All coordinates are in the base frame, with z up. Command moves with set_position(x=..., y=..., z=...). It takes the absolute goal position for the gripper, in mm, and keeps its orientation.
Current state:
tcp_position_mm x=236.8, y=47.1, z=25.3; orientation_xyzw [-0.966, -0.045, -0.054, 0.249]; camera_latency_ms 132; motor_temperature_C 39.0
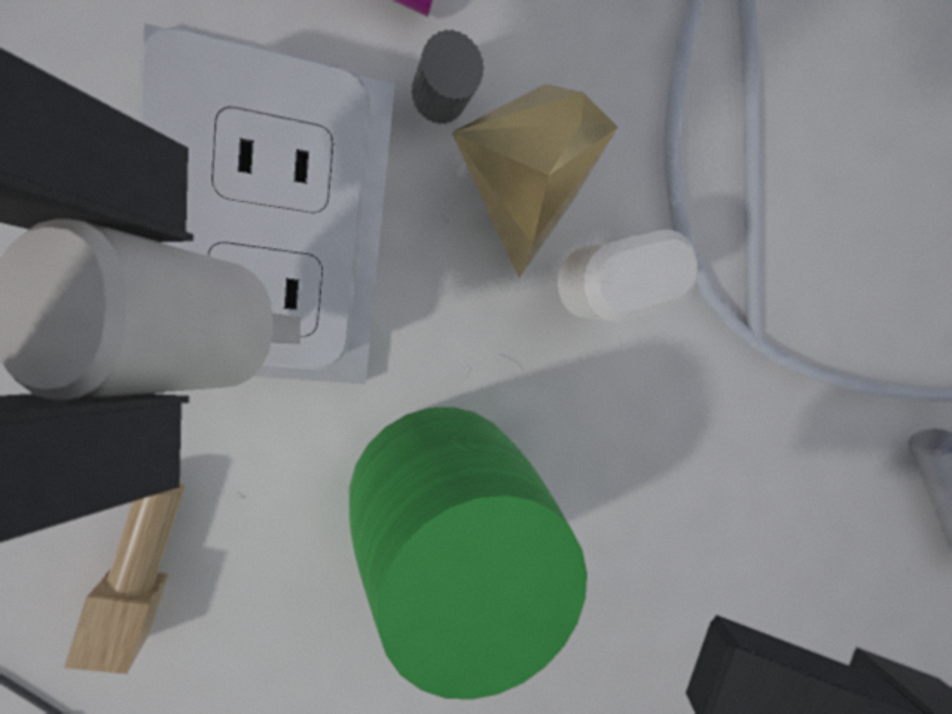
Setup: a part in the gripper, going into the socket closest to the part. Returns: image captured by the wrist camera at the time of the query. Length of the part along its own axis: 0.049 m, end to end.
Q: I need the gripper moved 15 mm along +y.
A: set_position(x=236.8, y=62.1, z=25.3)
